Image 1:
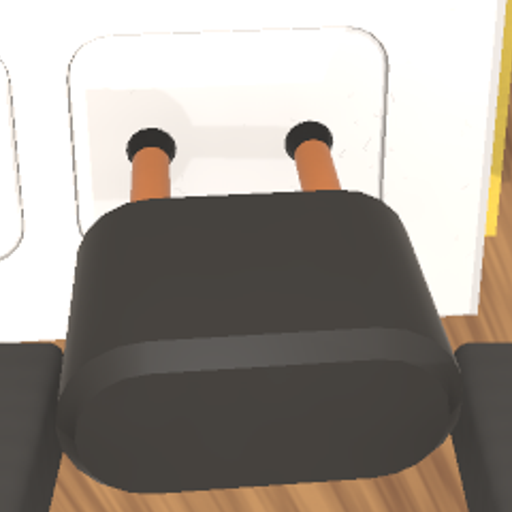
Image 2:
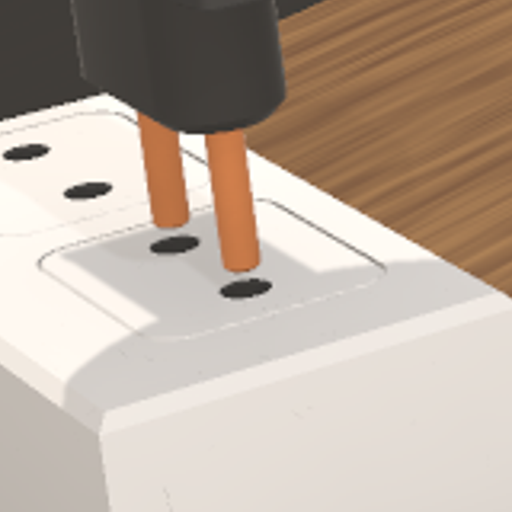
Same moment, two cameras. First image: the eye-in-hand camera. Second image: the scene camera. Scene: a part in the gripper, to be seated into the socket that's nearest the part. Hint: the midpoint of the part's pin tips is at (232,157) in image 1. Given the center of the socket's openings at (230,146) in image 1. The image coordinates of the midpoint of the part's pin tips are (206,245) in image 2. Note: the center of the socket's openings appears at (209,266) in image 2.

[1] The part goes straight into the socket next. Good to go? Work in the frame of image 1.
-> Yes. It's lined up and straight, so push it straight in.
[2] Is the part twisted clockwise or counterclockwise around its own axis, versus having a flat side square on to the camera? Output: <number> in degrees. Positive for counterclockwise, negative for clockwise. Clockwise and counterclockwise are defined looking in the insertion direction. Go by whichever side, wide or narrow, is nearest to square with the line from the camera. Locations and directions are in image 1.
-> -6
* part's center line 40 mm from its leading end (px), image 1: (263,414)
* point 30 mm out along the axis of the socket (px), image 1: (250,310)
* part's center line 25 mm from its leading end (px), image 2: (177,40)
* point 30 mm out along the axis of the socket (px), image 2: (174,20)
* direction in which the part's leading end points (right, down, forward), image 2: [0.07, 0.94, 0.33]
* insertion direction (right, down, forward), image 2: [0.07, 0.94, 0.33]
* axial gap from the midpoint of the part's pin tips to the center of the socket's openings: 2.6 mm
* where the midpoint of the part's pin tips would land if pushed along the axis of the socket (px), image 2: (209,266)
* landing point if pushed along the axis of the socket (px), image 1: (230,146)
